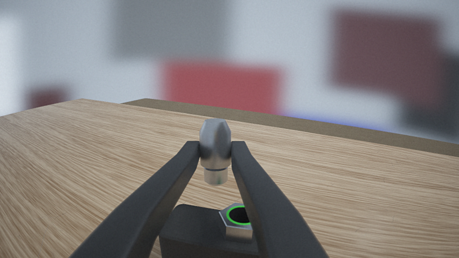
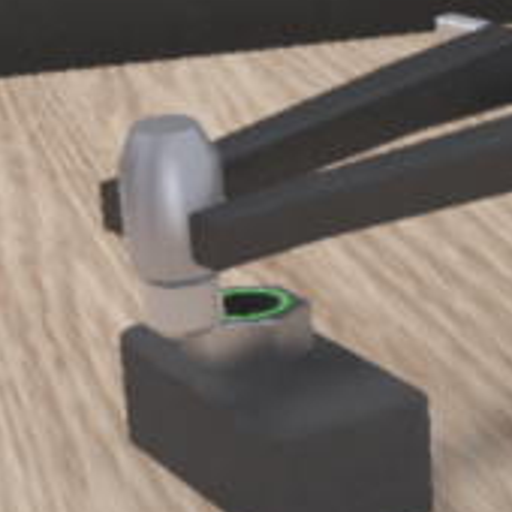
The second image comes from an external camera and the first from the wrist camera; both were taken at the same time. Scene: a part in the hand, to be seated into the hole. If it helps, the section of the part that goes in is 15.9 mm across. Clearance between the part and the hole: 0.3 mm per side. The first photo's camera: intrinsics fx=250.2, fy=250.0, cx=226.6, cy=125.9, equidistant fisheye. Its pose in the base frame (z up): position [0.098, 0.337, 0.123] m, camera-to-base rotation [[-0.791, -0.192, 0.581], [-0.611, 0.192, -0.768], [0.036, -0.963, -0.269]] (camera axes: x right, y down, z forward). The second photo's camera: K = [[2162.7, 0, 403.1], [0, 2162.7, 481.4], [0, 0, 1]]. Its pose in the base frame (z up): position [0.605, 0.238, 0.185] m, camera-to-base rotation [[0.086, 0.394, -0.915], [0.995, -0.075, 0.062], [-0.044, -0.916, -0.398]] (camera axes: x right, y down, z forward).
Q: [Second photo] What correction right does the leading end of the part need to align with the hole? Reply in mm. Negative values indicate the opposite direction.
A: 12.4

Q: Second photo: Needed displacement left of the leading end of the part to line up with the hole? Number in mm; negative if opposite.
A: -12.4

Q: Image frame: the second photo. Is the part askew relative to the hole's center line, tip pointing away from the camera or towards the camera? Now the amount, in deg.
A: 3° away

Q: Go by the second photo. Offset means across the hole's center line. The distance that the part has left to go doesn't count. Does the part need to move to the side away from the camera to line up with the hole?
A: Yes

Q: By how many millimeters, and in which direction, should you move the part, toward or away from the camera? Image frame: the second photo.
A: 30.1 mm away from the camera
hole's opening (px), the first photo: [243, 214]
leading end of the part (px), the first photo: [216, 182]
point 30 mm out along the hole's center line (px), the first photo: [246, 168]
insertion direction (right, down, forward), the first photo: [-0.04, 0.96, 0.27]
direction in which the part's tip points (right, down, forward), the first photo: [0.00, 0.97, 0.23]
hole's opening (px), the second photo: [243, 303]
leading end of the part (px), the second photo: [185, 327]
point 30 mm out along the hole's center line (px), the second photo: [233, 167]
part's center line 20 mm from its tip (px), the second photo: [176, 233]
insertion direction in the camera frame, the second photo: [0.04, 0.92, 0.40]
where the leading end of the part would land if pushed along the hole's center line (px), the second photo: [188, 355]
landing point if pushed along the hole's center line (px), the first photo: [215, 190]

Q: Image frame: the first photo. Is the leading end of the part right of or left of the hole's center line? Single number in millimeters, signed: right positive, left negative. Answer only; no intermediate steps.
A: -17.6
